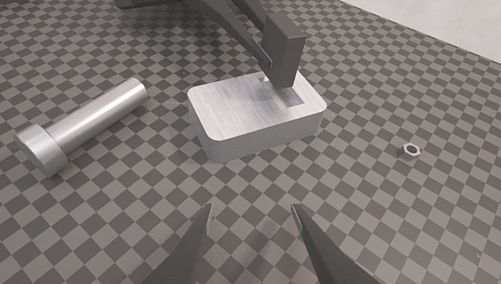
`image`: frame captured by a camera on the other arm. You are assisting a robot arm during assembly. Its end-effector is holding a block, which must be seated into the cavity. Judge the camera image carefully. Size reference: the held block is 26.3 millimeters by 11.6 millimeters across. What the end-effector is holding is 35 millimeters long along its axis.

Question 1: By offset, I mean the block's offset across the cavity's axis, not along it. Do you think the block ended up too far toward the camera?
No

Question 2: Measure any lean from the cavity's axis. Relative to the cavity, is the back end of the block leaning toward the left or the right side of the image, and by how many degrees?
Toward the right side, 2.3 degrees

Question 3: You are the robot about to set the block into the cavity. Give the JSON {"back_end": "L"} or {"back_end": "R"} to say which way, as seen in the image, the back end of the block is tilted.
{"back_end": "R"}

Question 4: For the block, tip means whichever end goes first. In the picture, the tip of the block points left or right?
left

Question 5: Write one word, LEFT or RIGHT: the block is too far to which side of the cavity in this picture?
LEFT

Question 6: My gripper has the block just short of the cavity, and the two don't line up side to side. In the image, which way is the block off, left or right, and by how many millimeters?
Left, 5 mm
